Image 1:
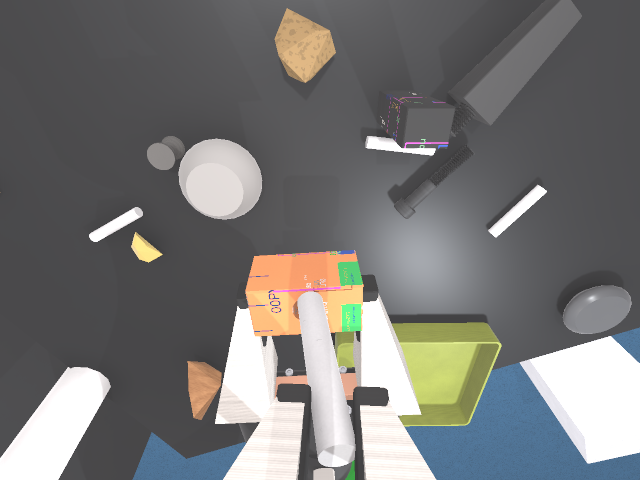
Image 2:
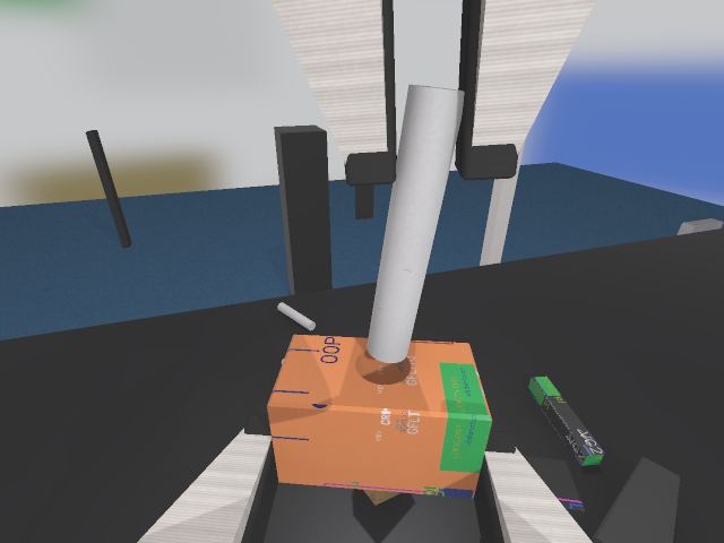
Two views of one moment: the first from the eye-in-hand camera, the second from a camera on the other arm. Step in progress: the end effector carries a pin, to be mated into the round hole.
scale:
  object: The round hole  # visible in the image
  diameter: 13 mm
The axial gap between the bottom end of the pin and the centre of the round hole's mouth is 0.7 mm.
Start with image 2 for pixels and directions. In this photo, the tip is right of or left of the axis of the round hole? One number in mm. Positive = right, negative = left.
+0.8
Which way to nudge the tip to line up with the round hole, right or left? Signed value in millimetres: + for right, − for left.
-0.8
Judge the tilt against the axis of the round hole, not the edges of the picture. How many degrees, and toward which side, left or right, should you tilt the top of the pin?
6 degrees, left
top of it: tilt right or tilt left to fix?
left
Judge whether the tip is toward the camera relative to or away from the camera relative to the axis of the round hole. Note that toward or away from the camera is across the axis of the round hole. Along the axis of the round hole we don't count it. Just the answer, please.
away
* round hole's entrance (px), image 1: [308, 309]
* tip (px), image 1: [309, 301]
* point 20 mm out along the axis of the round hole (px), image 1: [308, 349]
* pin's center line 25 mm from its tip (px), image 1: [319, 351]
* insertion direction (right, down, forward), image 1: [-0.01, -0.51, 0.86]
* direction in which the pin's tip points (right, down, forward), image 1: [-0.12, -0.50, 0.86]
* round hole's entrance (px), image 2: [383, 364]
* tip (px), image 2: [387, 349]
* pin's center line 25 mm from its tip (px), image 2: [404, 257]
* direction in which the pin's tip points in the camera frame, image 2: [-0.10, 0.87, 0.48]
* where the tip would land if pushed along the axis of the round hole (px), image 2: [387, 351]
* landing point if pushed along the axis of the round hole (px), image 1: [309, 300]
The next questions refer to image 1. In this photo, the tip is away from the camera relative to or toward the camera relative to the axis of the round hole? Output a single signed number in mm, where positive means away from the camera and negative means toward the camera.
-4.9
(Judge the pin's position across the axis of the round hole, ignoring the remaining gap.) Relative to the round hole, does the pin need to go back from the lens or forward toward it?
Back from the lens, 4.9 mm.
